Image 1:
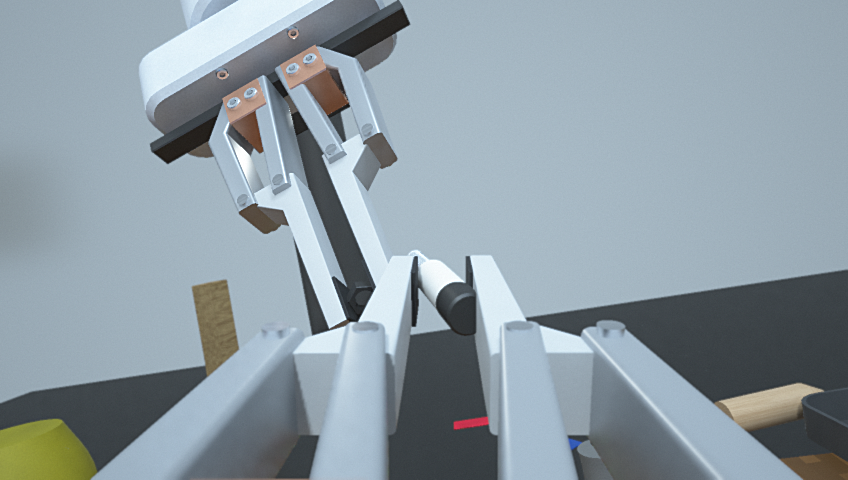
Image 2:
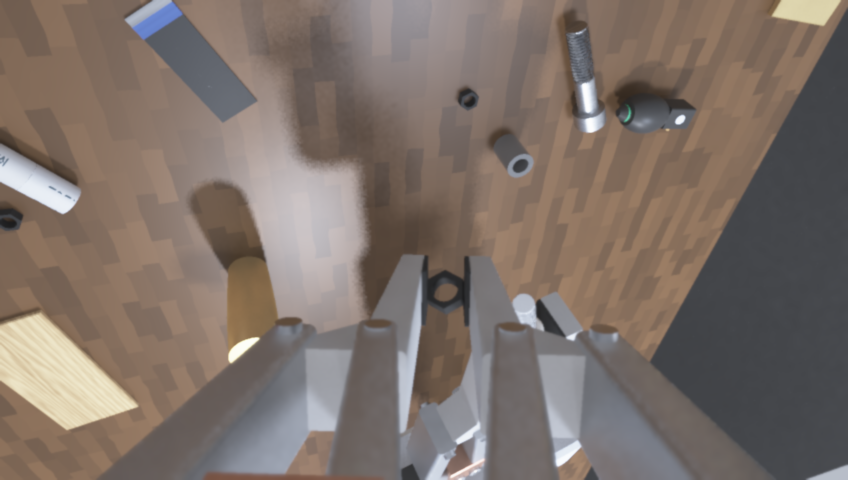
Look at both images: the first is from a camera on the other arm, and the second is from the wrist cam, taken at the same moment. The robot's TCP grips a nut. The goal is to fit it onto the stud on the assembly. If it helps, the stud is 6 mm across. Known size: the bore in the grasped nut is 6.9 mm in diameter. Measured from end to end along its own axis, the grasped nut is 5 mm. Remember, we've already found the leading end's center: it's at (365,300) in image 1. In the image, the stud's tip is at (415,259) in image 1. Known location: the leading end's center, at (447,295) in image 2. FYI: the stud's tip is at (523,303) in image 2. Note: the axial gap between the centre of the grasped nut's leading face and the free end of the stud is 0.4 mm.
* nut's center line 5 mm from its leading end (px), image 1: (363,295)
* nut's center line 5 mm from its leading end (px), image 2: (444,289)
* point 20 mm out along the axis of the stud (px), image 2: (519,271)
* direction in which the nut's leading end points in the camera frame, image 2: [0.16, 0.44, 0.88]
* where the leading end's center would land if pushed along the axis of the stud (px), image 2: (447,296)
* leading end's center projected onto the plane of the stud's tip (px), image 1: (365,301)
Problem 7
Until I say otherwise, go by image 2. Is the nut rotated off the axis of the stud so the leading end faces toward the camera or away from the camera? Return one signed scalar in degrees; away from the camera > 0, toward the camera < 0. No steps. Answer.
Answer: 3
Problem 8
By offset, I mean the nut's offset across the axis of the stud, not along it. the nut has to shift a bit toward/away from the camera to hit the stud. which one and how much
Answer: toward, 7.8 mm
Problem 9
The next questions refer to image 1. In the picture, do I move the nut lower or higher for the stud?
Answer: Move it higher in the picture.
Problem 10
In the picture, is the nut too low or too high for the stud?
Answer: It's too low in the picture.
